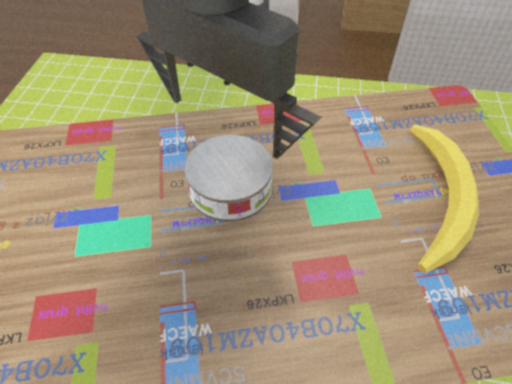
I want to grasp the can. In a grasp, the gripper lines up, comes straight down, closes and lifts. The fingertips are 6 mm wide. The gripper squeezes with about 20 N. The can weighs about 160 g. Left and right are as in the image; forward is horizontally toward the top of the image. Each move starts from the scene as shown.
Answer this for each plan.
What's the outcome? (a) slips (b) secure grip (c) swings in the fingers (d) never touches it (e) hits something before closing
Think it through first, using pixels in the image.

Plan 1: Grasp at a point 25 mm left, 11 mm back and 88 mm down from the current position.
Open fingertips: (166, 178) and (245, 230)
Their height above the table: 15 mm
Way in: clear.
The fingers overlap it by 20 mm from their tips.
They meet a corner or a slope.
That's too steep for friction to hold.
Answer: a

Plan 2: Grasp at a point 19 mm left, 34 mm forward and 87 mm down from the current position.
Open fingertips: (177, 145) and (251, 191)
Their height above the table: 16 mm
Way in: a finger hits the can at (253, 177).
Answer: e
